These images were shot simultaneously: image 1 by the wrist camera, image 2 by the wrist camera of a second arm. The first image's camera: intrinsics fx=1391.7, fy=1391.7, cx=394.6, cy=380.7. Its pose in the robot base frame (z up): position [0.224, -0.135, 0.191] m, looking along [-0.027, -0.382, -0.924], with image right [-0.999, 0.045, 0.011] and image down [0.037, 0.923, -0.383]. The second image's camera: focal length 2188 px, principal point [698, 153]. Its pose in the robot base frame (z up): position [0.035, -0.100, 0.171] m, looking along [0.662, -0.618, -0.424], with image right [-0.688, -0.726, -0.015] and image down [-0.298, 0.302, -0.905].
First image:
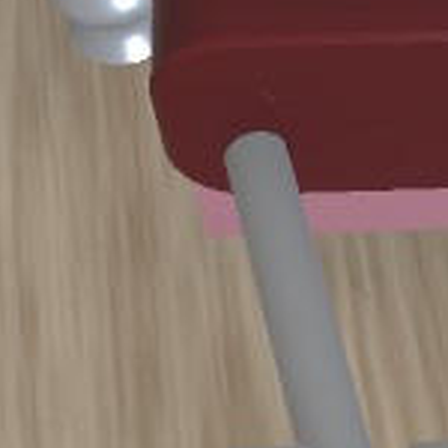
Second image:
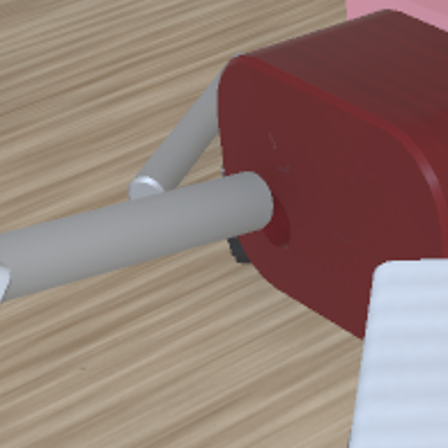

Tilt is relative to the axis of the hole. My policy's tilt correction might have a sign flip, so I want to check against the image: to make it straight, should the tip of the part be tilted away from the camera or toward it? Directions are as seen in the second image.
The tip should be tilted toward the camera.

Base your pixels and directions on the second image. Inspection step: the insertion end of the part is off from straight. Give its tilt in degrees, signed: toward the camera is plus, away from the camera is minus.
-16°

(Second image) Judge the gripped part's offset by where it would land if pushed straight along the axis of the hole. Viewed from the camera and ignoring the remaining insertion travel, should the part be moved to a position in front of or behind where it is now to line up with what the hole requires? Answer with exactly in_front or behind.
behind

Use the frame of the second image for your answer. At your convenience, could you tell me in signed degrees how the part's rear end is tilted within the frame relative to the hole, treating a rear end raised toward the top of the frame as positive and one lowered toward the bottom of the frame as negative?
+4°

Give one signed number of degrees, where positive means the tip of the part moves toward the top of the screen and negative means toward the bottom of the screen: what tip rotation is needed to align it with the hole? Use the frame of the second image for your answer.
4
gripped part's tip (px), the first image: [254, 150]
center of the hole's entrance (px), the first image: [259, 151]
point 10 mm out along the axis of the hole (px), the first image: [260, 230]
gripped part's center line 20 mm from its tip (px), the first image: [292, 292]
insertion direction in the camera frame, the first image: [-0.04, -0.92, 0.38]
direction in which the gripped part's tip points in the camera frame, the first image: [-0.25, -0.81, 0.54]
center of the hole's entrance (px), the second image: [273, 219]
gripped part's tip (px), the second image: [255, 199]
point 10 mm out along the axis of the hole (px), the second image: [198, 247]
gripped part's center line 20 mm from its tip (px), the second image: [120, 235]
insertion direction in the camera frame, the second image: [0.73, -0.30, 0.62]
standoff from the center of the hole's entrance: 1.8 mm
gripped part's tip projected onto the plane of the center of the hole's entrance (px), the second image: [269, 194]
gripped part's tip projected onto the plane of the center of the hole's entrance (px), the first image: [254, 136]

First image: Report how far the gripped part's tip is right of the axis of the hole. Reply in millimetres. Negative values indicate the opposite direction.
-0.5
